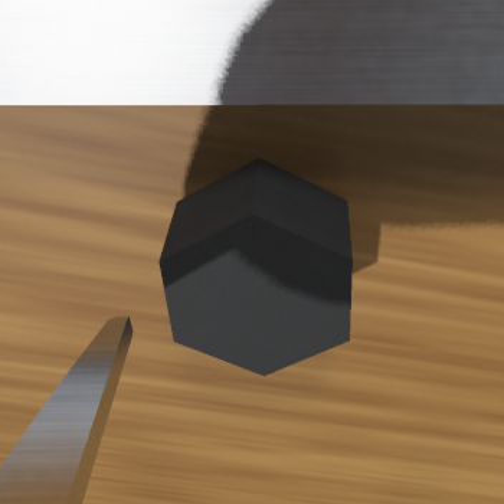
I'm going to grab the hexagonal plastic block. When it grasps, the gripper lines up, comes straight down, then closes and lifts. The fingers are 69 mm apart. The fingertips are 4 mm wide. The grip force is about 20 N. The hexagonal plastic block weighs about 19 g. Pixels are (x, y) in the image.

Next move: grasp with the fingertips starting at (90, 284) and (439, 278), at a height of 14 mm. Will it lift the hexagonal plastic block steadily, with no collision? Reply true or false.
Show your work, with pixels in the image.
Way in: clear.
The fingers overlap it by 6 mm from their tips.
Width at the pads: 34 mm
Once gripped, the pads press on it head-on.
Weight: about 19 g
Center of mass: (261, 270), 0 mm horizontally from the middle of where it's gripped
The pads can hold that.
Answer: true
